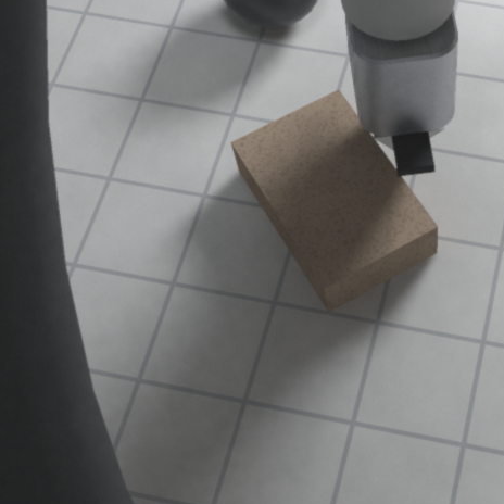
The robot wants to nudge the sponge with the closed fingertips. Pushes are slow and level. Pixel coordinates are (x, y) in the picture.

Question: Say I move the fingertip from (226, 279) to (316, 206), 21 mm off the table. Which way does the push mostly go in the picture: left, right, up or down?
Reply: right

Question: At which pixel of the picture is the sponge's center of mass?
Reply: (333, 197)

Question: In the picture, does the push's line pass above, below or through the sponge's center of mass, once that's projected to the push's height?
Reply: Through it

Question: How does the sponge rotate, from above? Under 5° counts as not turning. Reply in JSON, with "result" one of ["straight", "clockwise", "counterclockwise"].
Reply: {"result": "straight"}
